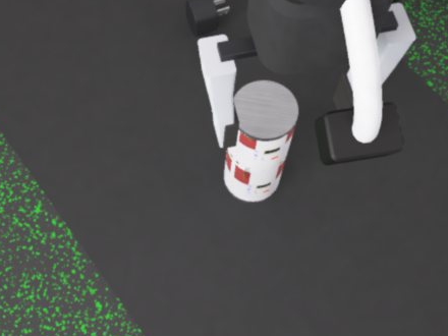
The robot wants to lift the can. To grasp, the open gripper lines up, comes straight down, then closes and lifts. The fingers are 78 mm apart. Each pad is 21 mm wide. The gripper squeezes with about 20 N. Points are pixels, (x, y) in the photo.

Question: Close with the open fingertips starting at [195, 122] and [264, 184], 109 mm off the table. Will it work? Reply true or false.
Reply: false
